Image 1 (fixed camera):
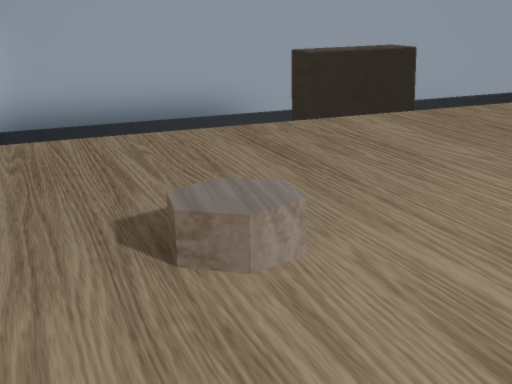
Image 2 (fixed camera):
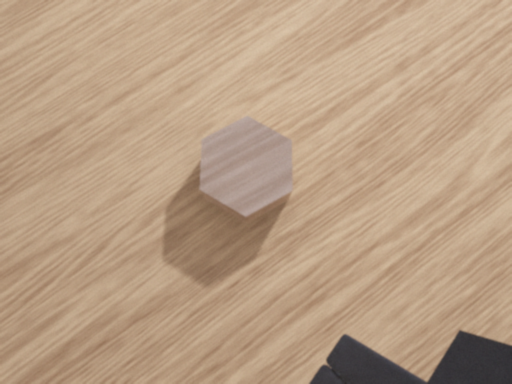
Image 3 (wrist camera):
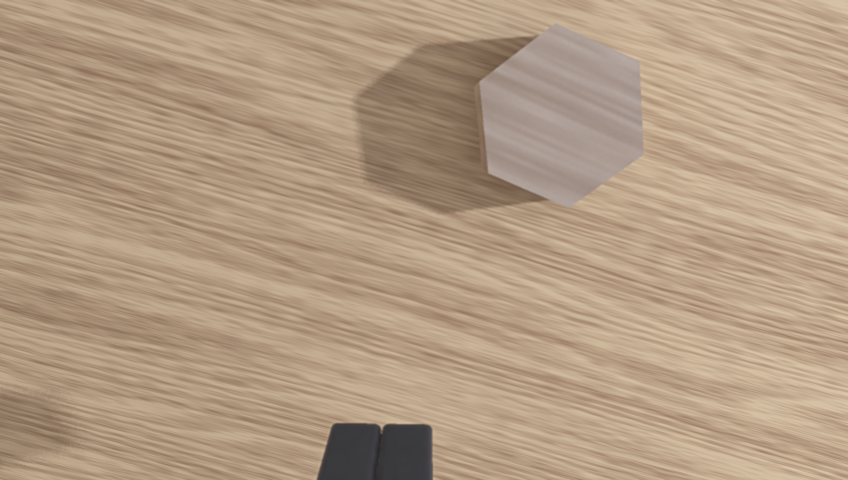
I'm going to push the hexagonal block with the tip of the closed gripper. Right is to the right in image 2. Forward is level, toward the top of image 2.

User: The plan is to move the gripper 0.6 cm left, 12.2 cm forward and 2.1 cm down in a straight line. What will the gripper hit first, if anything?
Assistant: Nothing
